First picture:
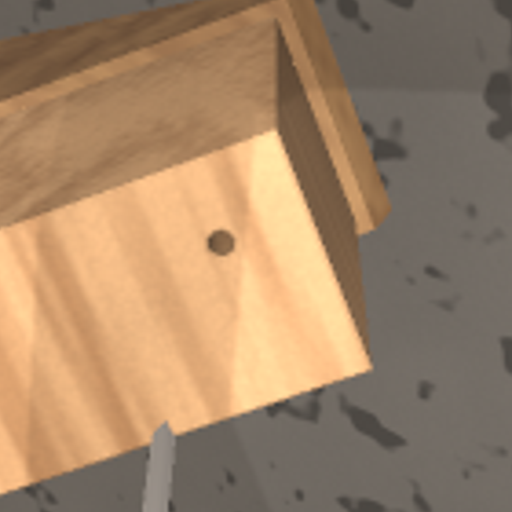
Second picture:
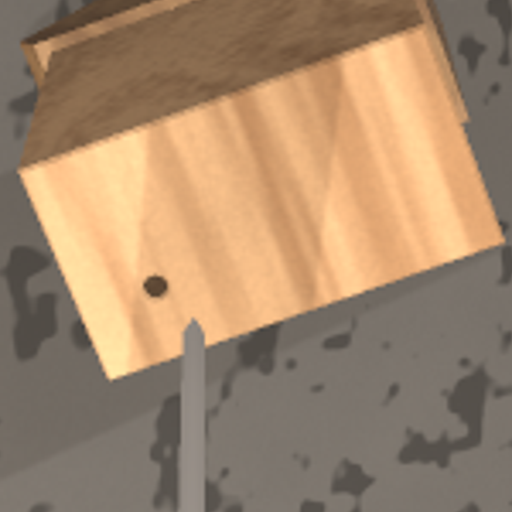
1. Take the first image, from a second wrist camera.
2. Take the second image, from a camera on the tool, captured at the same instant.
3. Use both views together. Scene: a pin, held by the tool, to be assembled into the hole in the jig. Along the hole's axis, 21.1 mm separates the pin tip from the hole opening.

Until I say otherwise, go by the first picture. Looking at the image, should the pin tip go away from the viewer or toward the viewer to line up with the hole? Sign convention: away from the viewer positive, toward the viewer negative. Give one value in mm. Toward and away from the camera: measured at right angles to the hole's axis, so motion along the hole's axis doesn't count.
-7.8
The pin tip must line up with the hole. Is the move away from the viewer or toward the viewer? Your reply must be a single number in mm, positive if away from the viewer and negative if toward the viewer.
-7.8
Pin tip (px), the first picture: [165, 422]
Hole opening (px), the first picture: [221, 244]
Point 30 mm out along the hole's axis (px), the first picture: [211, 393]
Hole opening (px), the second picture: [155, 287]
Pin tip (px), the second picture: [193, 319]
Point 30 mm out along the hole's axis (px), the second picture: [145, 443]
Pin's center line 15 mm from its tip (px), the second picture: [192, 404]
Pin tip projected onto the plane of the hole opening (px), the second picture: [195, 223]
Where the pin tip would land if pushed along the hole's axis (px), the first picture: [177, 316]
